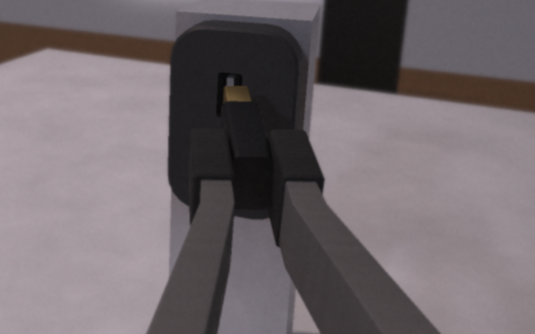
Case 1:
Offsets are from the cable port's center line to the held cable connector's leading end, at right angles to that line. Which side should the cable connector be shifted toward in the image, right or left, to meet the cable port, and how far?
Left, 4.2 mm
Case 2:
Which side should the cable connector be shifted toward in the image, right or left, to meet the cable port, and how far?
Left, 4.2 mm
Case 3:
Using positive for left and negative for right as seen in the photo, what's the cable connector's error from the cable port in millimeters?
-4.2 mm
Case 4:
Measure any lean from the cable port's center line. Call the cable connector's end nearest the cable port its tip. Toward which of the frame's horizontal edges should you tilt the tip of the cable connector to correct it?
Toward the bottom edge
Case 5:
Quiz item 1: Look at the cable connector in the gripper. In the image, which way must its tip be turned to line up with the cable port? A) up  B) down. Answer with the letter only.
B
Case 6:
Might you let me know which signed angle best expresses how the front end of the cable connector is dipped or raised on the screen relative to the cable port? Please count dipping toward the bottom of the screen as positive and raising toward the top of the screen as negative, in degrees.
-11°
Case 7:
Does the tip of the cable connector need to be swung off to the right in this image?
Yes.
